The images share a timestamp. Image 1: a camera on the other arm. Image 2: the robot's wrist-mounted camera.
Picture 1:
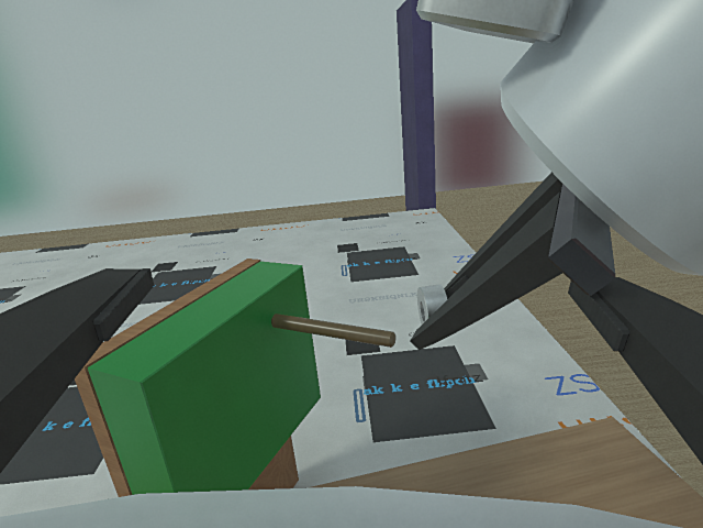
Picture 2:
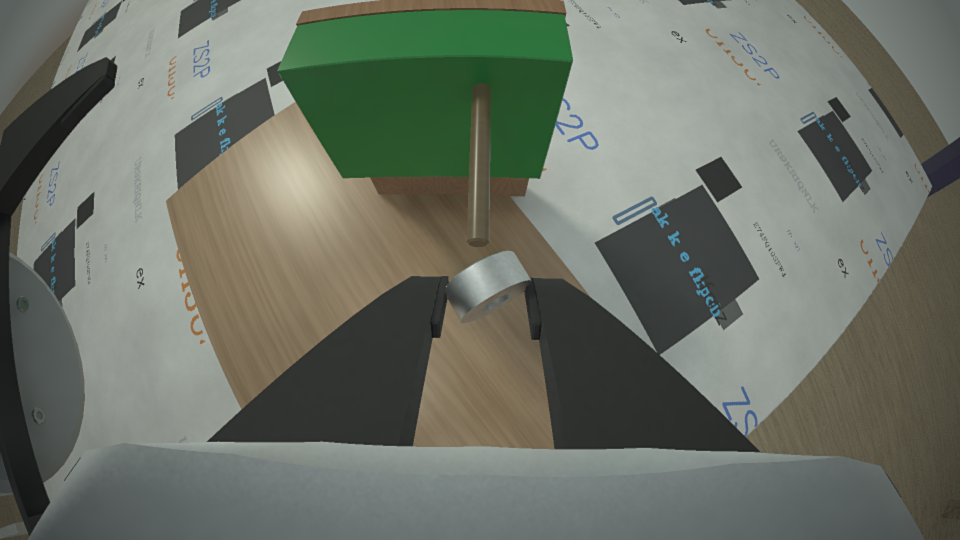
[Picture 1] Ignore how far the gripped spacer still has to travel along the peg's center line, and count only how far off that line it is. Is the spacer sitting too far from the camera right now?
No
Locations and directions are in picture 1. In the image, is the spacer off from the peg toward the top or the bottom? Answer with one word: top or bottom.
top
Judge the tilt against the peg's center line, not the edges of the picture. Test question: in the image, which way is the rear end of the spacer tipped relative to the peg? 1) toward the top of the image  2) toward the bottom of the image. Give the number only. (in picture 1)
1
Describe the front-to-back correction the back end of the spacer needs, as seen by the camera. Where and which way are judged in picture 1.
Leaning toward the camera
